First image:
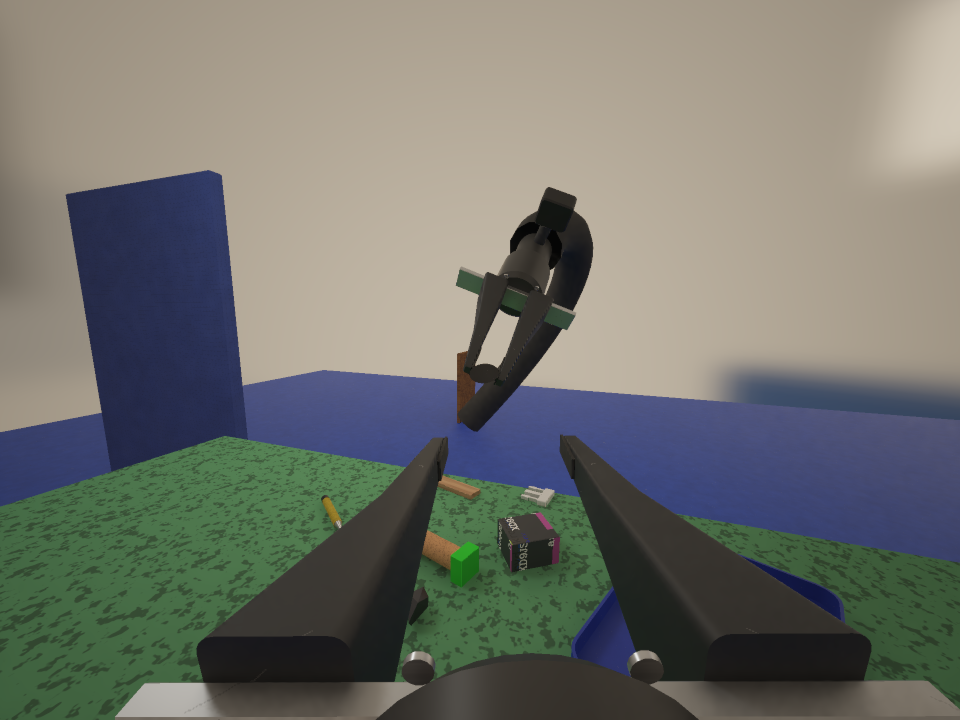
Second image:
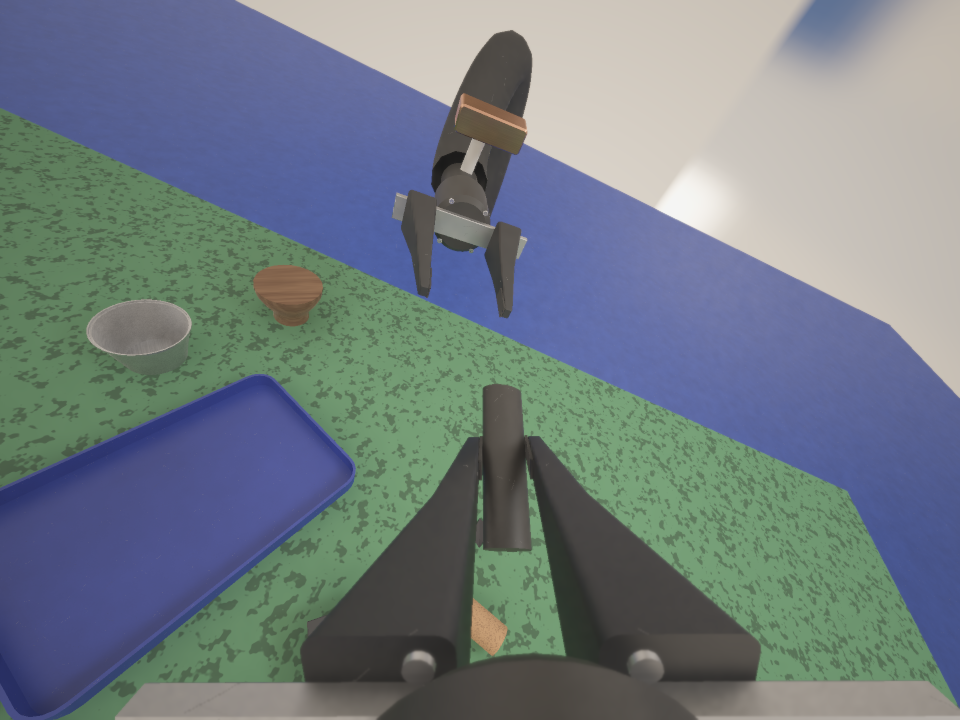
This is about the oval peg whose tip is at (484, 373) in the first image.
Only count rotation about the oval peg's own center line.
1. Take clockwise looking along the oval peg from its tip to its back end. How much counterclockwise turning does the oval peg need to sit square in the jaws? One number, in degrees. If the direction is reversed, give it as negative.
-27

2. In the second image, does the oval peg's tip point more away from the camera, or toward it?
Away

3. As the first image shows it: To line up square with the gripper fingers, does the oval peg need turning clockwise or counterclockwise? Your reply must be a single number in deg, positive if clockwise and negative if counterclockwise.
+27
